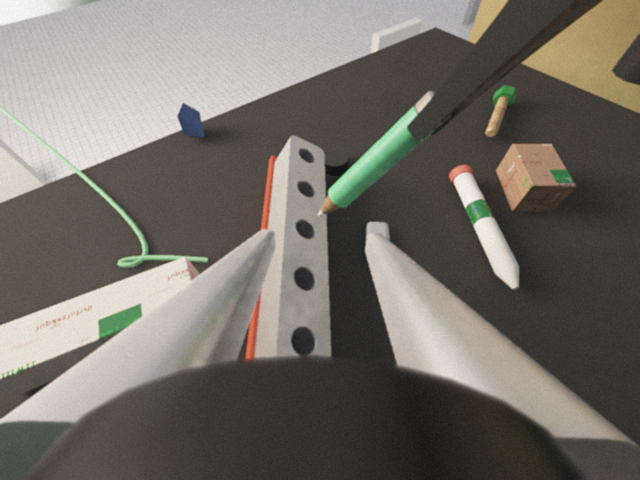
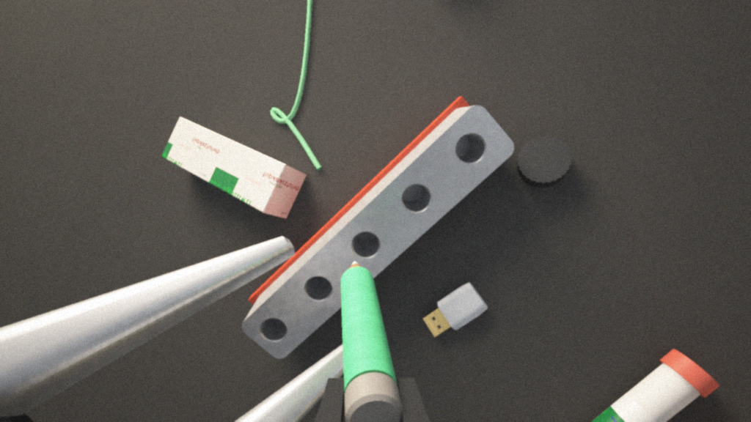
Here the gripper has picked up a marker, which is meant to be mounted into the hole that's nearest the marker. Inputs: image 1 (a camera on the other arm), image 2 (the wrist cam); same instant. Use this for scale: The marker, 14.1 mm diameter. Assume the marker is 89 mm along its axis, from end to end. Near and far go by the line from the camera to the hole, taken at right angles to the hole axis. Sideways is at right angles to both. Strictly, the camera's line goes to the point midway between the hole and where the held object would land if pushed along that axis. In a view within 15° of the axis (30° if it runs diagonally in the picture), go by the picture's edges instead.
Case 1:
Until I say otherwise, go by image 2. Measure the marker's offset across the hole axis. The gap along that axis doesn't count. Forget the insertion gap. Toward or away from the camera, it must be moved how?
Toward the camera
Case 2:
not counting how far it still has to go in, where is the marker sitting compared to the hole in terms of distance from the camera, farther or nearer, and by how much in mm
farther, 1.3 mm
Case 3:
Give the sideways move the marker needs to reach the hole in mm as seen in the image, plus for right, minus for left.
+5.3 mm
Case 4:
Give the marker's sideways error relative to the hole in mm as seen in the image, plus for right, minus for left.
-5.3 mm
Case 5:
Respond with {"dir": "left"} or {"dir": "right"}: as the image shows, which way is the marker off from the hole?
{"dir": "left"}
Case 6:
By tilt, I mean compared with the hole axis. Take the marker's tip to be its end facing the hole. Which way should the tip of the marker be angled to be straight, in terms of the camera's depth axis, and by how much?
Away from the camera, 2°
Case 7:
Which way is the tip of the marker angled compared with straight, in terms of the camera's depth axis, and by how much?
Toward the camera, 2°
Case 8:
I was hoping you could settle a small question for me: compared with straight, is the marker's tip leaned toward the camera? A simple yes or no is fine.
Yes
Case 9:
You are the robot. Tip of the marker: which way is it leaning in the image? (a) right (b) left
b
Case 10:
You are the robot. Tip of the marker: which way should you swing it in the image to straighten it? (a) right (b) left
a
